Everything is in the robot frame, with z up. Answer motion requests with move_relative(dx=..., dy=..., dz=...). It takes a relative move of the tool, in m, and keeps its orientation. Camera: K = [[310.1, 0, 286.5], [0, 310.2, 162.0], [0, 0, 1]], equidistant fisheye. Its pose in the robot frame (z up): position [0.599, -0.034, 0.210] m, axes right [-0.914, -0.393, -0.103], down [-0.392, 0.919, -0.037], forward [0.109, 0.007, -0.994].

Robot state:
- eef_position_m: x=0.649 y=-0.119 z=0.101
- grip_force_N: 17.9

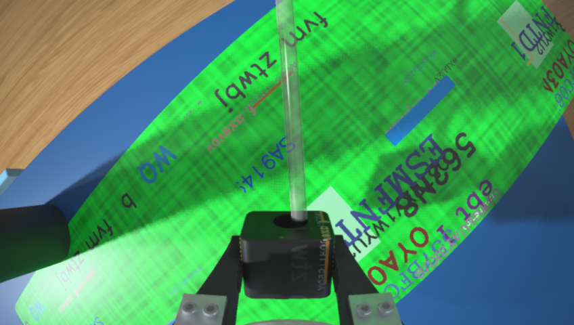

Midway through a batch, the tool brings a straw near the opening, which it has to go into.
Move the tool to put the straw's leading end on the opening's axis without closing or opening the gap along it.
move_relative(dx=0.004, dy=0.001, dz=-0.003)

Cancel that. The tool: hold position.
move_relative(dx=0.000, dy=0.000, dz=0.000)
